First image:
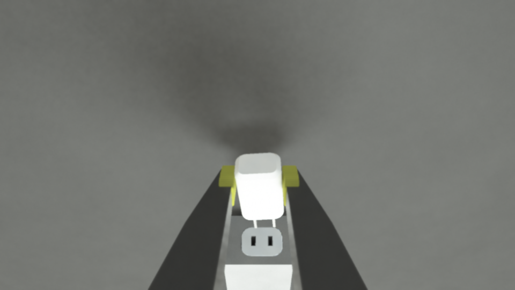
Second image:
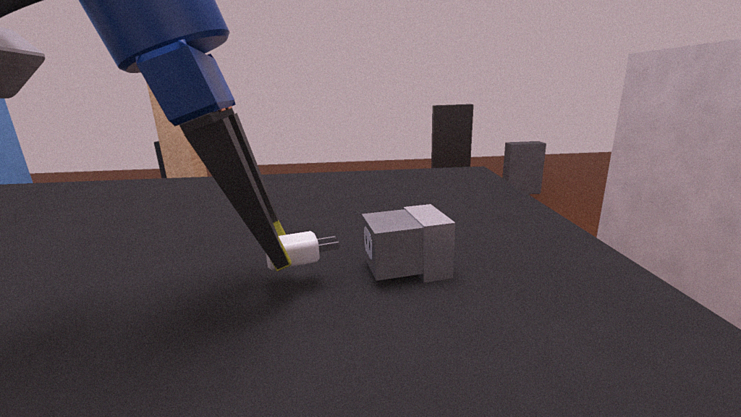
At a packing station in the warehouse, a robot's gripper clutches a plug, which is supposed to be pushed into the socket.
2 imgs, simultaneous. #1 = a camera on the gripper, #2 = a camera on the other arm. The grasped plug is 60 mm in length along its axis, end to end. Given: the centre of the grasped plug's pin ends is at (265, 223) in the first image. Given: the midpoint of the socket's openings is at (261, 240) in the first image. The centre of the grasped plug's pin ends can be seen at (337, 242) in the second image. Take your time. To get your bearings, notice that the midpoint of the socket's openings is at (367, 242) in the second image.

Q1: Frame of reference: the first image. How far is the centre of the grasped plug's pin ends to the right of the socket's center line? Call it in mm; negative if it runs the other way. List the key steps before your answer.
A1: Tip at (265, 223), socket at (261, 240)
Gap along the axis ≈ 26.3 mm
Pushed straight in, it lands at (264, 244)
Its miss has a component of 2.9 px to the right
Scale that way ≈ 1.34 px/mm
Offset = 2.9 / 1.34 = 2.2 mm
=> 2.2
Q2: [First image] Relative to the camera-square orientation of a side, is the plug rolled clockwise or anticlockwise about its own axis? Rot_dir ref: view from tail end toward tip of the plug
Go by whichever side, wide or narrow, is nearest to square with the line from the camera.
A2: Clockwise
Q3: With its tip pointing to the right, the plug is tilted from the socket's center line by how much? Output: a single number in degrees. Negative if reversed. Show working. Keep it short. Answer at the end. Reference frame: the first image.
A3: Tip at (265, 223)
50 mm back along its center line: (258, 174)
If it were straight, that would be at (265, 175)
The difference has a component of 6.9 px to the left
At about 1.68 px/mm, that's 6.9 / 1.68 = 4.1 mm
Its tail end leans asin(4.1 / 50) = 5° that way, so its tip points to the right
=> 5
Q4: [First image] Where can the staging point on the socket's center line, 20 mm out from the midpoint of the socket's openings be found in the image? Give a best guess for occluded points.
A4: (261, 225)
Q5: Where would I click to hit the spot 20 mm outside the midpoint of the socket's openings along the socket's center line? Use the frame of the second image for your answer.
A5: (345, 245)
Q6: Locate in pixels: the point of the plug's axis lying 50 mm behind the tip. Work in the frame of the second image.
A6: (278, 252)
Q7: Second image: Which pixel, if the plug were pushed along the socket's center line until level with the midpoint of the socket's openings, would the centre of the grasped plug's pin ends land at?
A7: (367, 238)
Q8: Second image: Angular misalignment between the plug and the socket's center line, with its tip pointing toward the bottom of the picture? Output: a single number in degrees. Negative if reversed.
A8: -2
